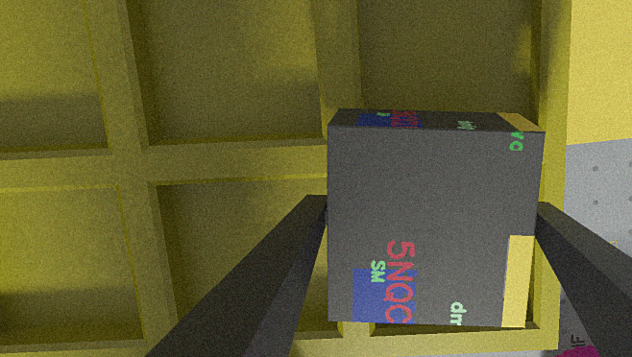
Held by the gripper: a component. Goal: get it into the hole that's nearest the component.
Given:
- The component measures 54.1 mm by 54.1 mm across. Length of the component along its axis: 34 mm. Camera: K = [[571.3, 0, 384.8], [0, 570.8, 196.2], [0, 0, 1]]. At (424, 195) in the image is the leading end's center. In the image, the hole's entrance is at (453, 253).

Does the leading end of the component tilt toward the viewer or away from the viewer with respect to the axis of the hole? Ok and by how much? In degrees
0°

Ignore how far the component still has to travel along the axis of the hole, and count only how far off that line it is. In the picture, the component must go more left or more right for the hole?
More right

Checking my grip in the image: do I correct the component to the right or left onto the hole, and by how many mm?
Right, 3.8 mm

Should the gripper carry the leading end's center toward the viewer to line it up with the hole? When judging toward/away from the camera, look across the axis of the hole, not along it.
No

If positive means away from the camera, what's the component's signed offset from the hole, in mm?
-23.1 mm

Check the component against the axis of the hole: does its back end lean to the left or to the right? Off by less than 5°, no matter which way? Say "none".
none

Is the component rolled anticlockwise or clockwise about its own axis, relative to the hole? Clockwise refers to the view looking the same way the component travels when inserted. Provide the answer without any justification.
Clockwise

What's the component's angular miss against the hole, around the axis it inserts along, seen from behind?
4 degrees clockwise
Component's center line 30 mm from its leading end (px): (430, 226)
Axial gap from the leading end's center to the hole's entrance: 3.4 mm
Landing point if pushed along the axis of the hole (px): (423, 192)
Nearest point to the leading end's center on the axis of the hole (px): (454, 257)
